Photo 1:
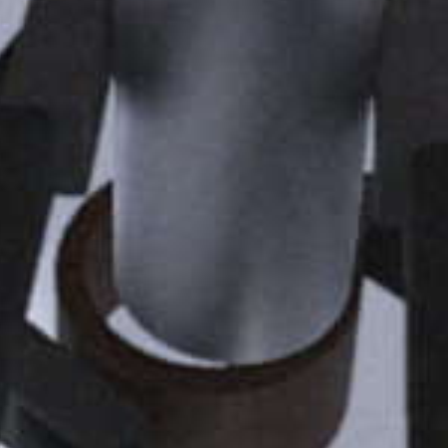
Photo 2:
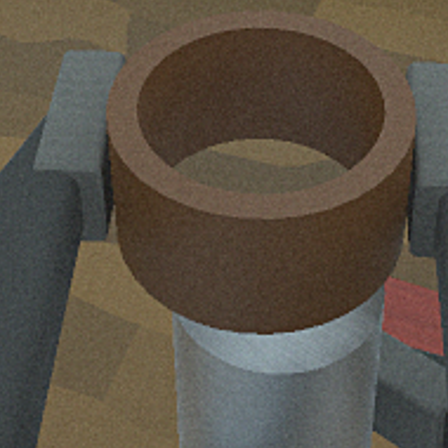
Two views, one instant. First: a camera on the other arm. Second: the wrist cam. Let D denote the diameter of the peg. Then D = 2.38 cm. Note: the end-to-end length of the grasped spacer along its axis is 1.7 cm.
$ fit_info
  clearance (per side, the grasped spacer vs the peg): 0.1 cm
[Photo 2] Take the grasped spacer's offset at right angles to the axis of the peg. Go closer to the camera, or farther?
Closer.
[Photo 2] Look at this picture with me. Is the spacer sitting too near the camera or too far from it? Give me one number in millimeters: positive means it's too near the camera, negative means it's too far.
-4.9 mm
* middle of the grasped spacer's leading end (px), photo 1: (209, 262)
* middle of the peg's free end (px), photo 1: (232, 265)
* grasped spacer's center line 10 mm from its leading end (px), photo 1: (206, 327)
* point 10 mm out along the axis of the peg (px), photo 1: (228, 332)
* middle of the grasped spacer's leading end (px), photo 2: (259, 218)
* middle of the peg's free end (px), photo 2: (277, 283)
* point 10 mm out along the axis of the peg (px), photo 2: (278, 220)
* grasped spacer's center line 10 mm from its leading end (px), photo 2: (260, 153)
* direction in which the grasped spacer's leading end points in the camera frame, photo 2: [0.02, 0.82, 0.57]
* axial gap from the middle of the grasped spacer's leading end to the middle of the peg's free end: 5.1 mm
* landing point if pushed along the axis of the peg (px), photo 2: (259, 249)
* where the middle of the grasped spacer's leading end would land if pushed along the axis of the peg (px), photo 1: (210, 228)
